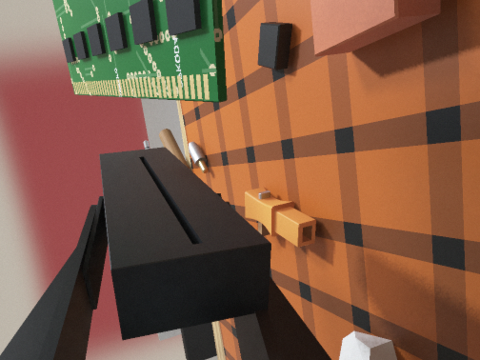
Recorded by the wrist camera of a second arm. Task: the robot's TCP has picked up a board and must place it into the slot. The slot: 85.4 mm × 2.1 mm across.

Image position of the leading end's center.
(120, 96)

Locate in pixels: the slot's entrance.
(159, 184)

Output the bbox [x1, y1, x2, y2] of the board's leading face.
[76, 94, 219, 102]

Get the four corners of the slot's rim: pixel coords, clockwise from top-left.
(139, 157), (144, 157), (200, 239), (190, 241)

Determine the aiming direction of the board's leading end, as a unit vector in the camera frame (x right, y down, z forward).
[0.12, 0.89, 0.44]

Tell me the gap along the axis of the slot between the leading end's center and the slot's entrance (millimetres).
26.2

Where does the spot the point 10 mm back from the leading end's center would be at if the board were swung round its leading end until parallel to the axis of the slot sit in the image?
(115, 51)

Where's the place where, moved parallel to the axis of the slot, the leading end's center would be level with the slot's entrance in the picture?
(132, 196)

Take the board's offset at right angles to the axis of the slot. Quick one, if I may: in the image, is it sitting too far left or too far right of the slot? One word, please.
left

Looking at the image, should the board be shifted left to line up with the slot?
No

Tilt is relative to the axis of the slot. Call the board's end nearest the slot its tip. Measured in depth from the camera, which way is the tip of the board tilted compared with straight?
Away from the camera

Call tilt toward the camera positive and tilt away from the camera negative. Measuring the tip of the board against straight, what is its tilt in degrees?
-1.5°

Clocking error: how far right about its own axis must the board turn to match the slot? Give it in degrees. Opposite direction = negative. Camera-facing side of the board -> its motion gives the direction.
-16.6

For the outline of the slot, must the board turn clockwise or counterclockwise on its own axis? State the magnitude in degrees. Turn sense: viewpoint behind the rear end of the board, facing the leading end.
16.6° clockwise

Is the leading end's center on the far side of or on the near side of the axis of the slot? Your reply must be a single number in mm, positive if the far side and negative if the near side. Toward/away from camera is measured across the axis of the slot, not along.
-9.5

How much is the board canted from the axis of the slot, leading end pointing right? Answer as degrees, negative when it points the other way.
3.5

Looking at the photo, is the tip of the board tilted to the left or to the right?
To the right.
